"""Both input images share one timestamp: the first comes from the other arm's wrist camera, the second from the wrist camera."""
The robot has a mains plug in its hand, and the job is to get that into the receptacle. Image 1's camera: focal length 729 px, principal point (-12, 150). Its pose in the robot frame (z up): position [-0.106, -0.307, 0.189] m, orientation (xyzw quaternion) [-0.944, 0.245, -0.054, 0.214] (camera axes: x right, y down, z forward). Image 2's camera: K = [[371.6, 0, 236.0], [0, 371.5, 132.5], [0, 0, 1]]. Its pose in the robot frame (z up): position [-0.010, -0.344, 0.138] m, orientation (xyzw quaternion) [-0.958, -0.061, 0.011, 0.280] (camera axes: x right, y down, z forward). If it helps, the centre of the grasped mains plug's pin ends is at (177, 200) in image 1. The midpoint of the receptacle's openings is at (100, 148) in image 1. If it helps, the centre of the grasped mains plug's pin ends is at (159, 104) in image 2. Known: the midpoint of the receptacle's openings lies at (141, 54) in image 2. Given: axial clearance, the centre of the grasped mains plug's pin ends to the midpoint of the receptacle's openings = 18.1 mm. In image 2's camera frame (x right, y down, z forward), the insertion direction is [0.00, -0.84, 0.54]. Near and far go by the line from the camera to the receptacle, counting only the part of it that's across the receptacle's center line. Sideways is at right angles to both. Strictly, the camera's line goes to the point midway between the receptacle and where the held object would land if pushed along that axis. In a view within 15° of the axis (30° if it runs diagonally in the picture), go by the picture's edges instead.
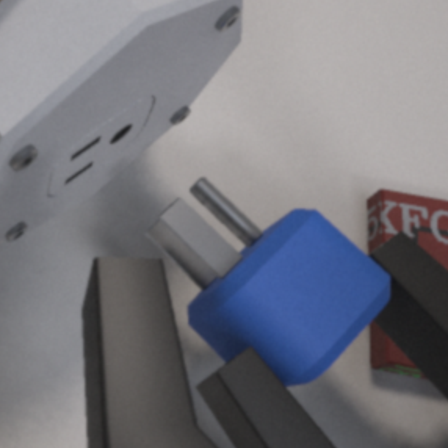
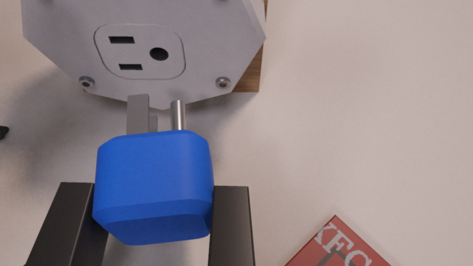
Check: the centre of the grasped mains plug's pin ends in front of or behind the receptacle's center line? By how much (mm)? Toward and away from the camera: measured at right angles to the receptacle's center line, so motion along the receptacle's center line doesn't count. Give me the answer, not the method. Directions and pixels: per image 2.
2.2 mm behind

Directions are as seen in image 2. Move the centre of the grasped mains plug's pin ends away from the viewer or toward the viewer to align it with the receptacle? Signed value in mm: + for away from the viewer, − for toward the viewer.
-2.2
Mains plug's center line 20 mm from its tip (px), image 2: (159, 161)
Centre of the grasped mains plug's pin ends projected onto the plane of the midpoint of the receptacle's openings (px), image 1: (122, 139)
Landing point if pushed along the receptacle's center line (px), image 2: (164, 63)

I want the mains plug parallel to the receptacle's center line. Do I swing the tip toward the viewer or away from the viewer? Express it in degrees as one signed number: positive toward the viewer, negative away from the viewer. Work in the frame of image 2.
-2
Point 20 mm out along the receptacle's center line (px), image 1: (162, 218)
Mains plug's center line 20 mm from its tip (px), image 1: (247, 267)
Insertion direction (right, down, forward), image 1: [-0.59, -0.73, 0.35]
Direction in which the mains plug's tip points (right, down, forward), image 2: [-0.11, -0.87, 0.48]

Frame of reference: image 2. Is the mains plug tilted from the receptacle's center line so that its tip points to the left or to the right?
Left

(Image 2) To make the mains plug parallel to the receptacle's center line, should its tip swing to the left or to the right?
Right
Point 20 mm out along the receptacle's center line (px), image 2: (133, 101)

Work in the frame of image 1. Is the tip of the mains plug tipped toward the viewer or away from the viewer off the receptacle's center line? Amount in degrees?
6° toward
